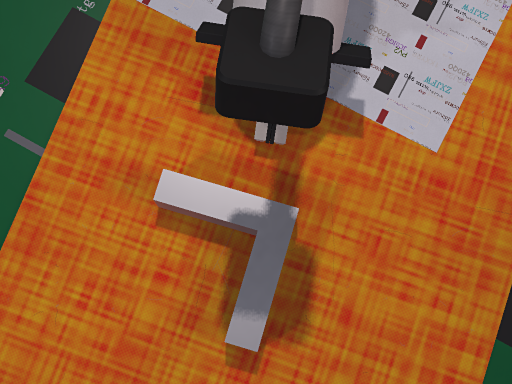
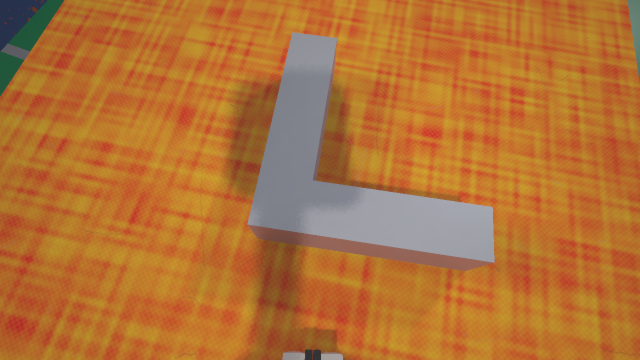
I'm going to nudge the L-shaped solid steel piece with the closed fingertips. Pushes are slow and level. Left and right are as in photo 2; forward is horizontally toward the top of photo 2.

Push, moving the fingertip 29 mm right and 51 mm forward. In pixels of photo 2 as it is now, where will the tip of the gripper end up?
(392, 205)

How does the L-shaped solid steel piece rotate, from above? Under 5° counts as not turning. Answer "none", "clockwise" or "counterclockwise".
counterclockwise

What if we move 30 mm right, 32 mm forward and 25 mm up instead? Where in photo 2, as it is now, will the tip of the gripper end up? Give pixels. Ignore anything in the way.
(418, 242)
